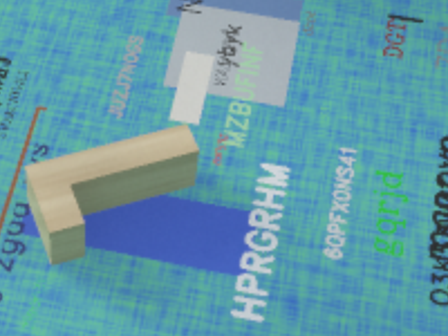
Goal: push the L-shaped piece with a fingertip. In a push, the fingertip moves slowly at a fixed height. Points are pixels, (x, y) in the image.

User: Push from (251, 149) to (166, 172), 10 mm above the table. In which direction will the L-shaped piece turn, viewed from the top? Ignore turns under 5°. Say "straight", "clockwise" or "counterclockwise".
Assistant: straight
